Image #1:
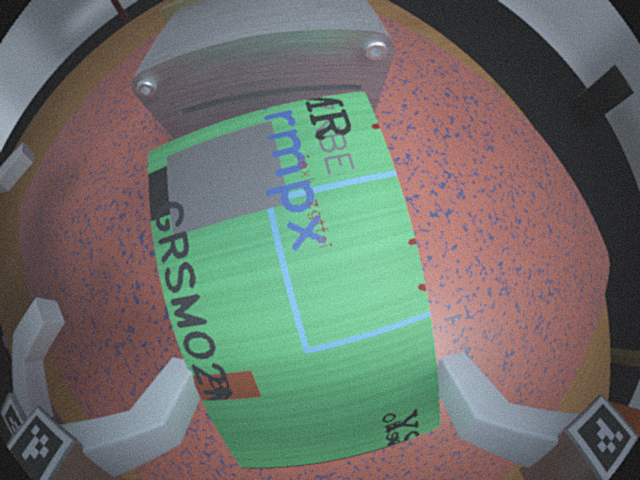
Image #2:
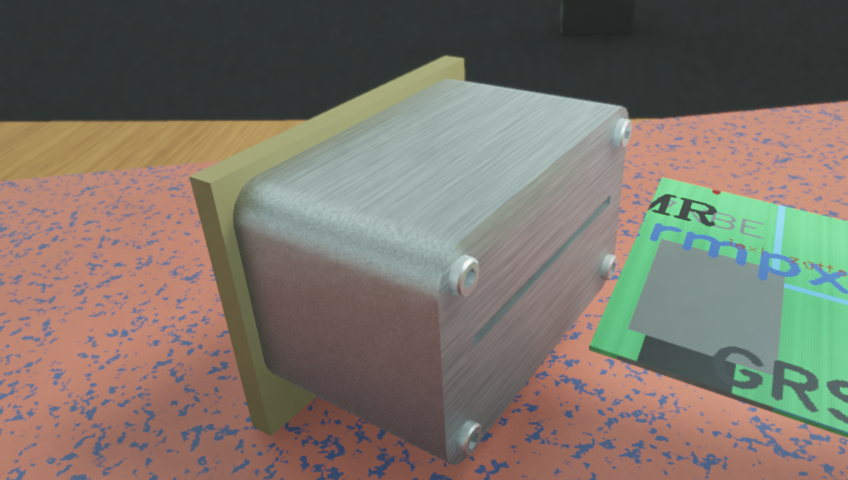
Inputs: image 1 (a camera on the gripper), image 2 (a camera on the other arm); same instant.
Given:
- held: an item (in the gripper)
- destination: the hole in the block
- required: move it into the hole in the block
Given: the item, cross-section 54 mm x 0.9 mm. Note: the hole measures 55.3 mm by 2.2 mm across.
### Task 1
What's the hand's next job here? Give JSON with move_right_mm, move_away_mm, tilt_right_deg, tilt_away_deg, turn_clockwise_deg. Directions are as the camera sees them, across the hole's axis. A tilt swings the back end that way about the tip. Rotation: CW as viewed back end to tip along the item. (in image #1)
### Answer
{"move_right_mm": 3.7, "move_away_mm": 7.5, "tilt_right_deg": -10, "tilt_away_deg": -4, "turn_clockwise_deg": 0}
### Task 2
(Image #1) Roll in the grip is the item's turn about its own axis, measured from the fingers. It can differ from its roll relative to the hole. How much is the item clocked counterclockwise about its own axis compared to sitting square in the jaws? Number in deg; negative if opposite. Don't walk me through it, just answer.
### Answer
-1
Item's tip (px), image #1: x=248, y=113
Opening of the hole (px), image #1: x=264, y=93
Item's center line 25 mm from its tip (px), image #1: x=268, y=219
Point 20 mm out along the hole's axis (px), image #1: x=263, y=149
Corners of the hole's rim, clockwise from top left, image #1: x=178, y=110, x=361, y=84, x=360, y=89, x=181, y=114
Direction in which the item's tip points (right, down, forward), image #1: [-0.24, -0.97, 0.06]
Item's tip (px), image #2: x=631, y=248
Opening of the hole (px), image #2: x=552, y=260
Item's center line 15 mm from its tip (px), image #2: x=727, y=274
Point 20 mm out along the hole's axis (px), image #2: x=660, y=292
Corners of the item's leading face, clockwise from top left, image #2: x=660, y=180, x=659, y=184, x=590, y=343, x=591, y=338
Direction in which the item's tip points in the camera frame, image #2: [-0.90, -0.28, 0.35]
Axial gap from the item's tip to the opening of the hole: 14.8 mm
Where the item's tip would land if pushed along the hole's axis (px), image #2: x=549, y=225
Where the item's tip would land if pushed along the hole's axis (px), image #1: x=252, y=74
